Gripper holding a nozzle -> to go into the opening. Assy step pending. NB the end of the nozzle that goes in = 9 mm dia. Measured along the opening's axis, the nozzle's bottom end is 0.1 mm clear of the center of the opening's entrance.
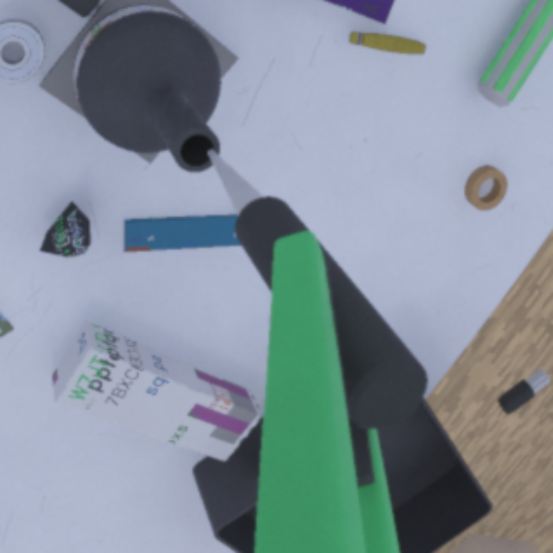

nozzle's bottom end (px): [211, 152]
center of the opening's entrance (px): [197, 150]
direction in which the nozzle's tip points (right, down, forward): [-0.30, -0.51, 0.80]
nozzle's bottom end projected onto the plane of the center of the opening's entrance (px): [211, 152]

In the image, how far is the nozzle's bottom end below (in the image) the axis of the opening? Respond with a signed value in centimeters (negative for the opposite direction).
+0.12
